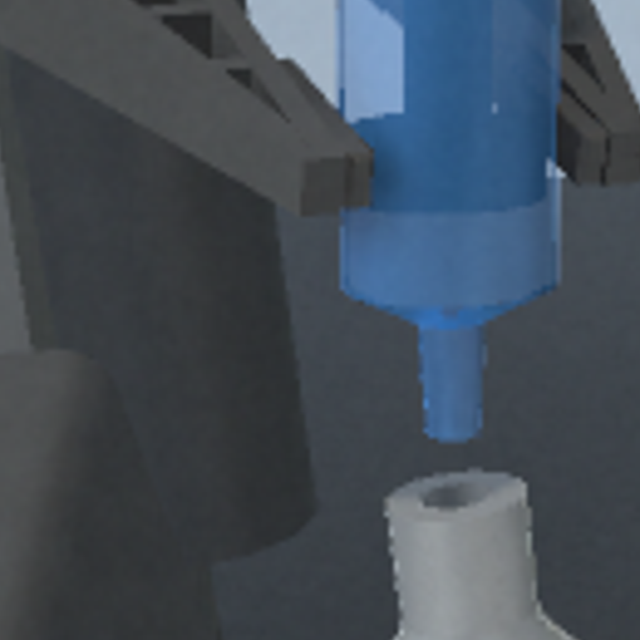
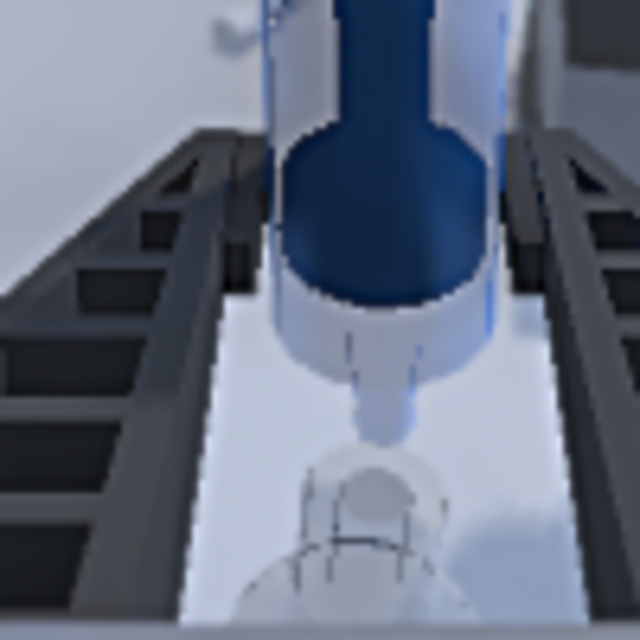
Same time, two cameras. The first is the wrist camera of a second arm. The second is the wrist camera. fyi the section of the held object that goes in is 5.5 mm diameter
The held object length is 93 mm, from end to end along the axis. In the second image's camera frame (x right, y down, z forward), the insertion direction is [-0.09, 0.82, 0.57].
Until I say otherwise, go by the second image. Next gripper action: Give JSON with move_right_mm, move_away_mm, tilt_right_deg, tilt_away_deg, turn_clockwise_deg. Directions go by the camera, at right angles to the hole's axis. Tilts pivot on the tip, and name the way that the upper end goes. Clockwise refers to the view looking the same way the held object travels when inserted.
{"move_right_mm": 0.0, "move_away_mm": -1.7, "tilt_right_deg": 5, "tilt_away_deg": 1, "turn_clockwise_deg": 0}
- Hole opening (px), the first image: [456, 495]
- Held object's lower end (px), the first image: [454, 433]
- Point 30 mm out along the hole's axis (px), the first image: [417, 139]
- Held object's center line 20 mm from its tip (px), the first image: [448, 189]
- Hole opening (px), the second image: [375, 494]
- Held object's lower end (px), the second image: [384, 427]
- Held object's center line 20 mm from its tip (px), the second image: [384, 233]
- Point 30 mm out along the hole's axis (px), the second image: [411, 205]
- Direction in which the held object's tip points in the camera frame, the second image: [0.00, 0.82, 0.58]
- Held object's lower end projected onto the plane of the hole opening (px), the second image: [377, 479]
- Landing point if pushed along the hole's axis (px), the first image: [462, 501]
